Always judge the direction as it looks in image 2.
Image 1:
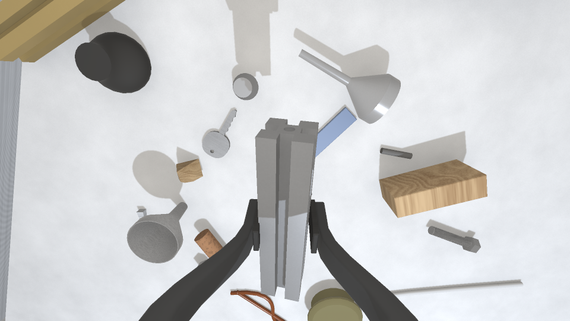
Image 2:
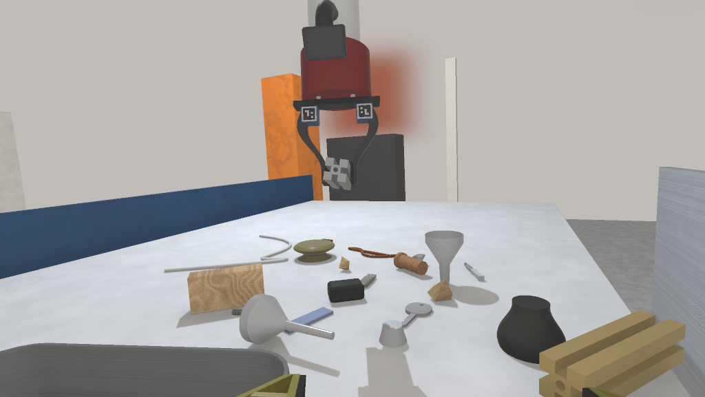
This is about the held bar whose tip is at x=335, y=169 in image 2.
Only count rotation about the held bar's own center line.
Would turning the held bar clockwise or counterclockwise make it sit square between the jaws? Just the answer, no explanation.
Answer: Counterclockwise
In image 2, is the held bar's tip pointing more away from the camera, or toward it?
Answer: Toward
